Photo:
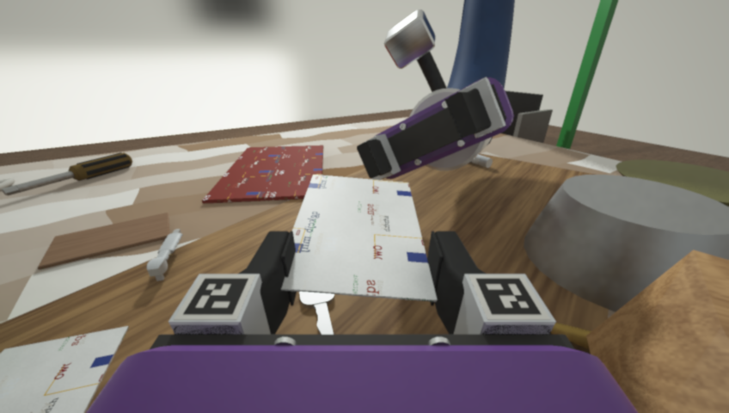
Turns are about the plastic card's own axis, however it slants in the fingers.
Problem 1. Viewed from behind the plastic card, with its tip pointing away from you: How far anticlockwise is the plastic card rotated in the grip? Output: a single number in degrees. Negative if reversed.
-5
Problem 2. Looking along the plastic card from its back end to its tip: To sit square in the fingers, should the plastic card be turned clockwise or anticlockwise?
Anticlockwise
